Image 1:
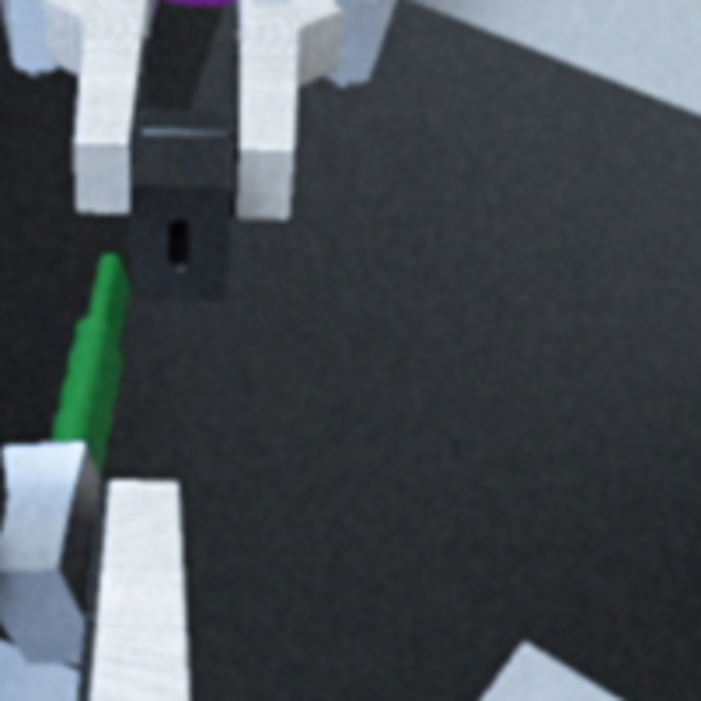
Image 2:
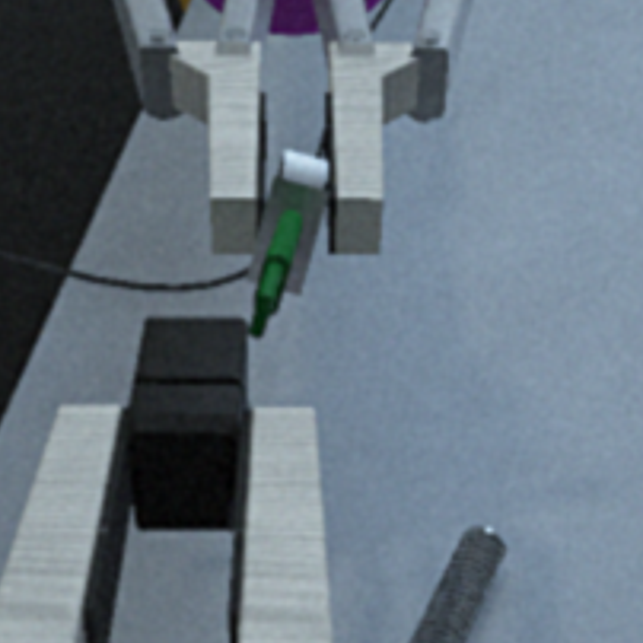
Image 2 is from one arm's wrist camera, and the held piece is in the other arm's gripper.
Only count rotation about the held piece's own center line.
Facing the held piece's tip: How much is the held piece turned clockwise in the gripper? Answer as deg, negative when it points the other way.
14
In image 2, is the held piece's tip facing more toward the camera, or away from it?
toward
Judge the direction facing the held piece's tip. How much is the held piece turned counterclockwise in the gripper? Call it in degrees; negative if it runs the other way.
-14
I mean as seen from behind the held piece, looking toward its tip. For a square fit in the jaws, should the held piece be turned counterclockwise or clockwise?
clockwise
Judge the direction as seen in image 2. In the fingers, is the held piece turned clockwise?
yes
